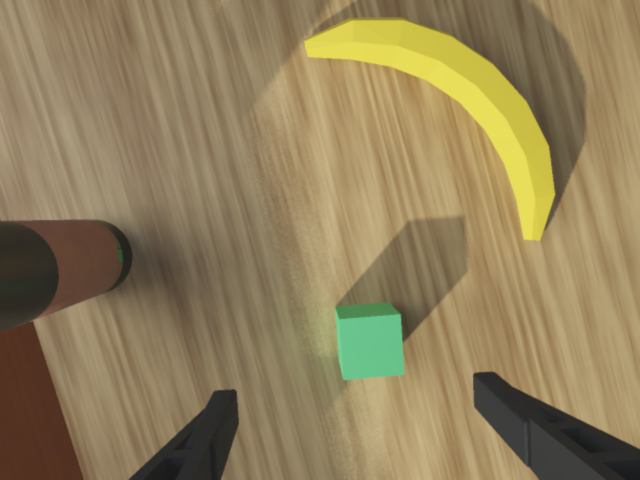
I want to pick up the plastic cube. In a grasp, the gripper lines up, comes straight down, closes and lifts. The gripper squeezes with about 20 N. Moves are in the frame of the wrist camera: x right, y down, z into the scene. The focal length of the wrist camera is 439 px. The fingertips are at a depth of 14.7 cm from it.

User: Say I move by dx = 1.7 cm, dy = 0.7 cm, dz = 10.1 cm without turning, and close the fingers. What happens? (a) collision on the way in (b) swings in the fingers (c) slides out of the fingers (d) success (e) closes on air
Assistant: e

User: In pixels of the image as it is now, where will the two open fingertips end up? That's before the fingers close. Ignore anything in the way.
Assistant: (302, 350) and (441, 341)
